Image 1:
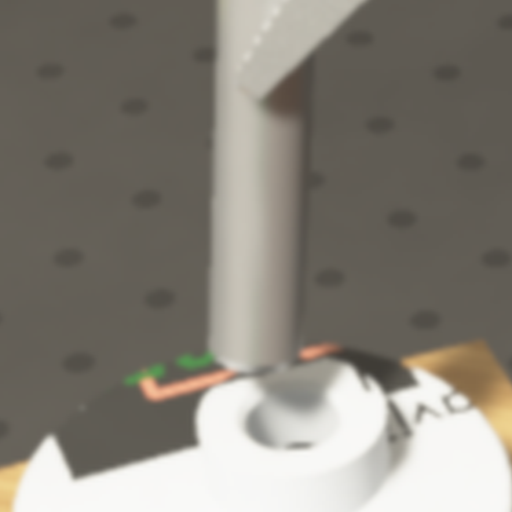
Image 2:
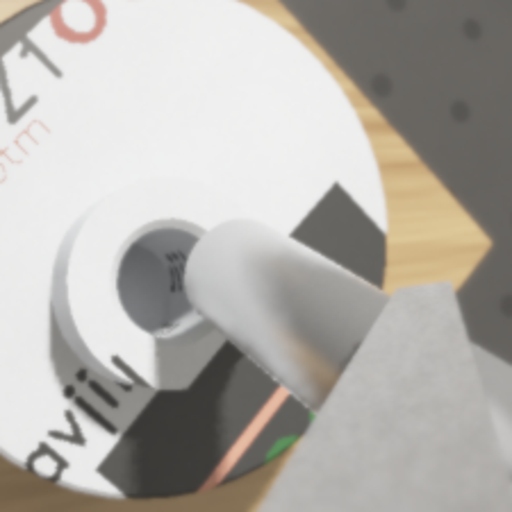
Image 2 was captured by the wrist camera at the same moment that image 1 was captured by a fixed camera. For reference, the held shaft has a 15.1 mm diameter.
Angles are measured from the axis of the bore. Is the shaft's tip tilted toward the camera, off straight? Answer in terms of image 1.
Yes.
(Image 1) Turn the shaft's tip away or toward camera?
away
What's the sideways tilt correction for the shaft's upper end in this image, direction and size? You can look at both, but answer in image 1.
Left, 8°
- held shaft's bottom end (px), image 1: [255, 361]
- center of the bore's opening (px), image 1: [291, 415]
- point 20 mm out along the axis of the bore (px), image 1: [280, 320]
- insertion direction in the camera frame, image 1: [-0.02, 0.71, 0.70]
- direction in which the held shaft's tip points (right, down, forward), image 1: [-0.10, 0.90, 0.42]
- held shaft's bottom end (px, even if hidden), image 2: [231, 268]
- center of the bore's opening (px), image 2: [172, 282]
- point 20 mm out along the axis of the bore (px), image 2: [221, 273]
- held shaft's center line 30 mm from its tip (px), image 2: [338, 344]
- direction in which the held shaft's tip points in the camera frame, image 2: [-0.56, -0.38, 0.73]
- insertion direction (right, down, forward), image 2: [-0.55, -0.05, 0.83]
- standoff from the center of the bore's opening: 10.8 mm
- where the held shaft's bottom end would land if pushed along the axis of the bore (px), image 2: [204, 273]
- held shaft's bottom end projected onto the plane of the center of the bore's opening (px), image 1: [262, 411]
